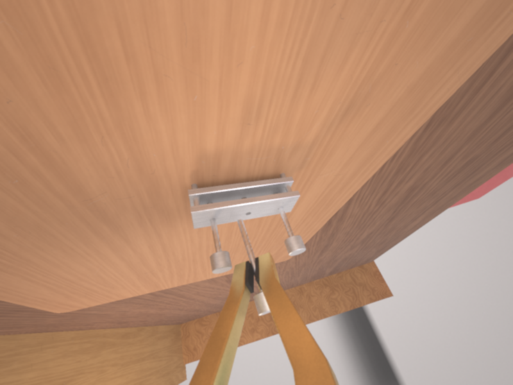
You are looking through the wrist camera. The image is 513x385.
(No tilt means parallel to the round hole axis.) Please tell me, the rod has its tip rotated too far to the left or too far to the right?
Too far to the left.
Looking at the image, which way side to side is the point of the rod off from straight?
Left
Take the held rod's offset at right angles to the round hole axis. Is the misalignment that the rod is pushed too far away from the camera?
No
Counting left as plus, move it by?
-8.6 mm
